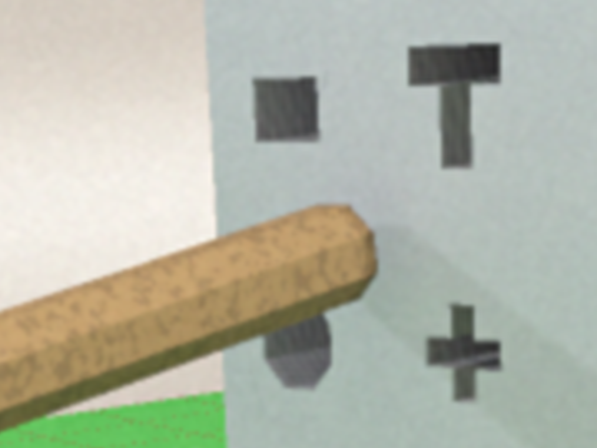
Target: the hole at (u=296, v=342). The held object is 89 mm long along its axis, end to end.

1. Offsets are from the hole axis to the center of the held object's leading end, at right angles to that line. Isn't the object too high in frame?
Yes
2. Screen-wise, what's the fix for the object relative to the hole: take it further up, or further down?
Take it further down on the screen.
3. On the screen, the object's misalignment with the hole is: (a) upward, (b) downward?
(a) upward
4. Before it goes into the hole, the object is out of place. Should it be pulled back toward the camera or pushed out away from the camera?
Pushed out
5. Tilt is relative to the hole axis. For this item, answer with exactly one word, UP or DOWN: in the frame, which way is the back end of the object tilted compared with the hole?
DOWN
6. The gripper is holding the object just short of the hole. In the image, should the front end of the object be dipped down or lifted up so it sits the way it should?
down
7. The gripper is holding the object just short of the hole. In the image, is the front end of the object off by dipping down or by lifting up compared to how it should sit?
up
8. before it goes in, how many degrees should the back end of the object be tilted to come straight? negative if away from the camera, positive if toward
-2°
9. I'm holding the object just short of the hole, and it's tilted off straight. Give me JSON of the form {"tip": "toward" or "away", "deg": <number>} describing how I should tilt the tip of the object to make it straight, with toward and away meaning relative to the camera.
{"tip": "toward", "deg": 2}
